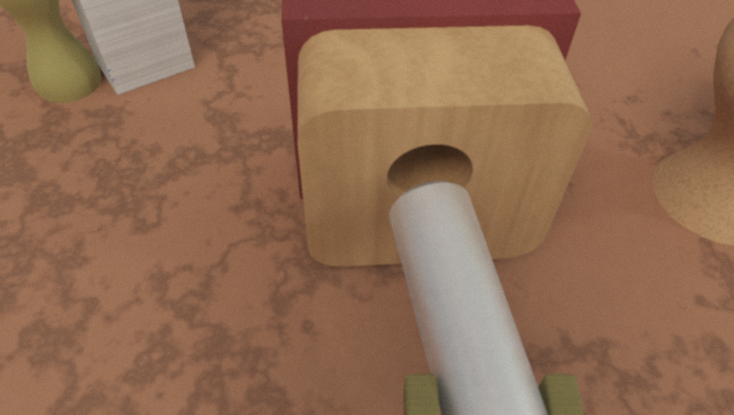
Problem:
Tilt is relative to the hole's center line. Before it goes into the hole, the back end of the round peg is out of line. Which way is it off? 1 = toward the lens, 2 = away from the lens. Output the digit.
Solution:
2
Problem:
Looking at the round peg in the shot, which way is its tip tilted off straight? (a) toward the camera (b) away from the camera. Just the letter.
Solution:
a
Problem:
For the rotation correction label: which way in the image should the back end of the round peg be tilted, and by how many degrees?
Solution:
Left, 6°
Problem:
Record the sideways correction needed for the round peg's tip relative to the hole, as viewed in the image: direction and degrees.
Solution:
Right, 6°
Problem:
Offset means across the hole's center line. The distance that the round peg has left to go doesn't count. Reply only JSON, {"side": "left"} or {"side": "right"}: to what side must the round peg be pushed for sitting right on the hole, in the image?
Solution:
{"side": "right"}
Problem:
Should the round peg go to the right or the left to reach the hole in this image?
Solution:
The right
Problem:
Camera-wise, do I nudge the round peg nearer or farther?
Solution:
nearer
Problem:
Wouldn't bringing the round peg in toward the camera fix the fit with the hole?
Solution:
Yes
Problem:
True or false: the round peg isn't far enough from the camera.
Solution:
False
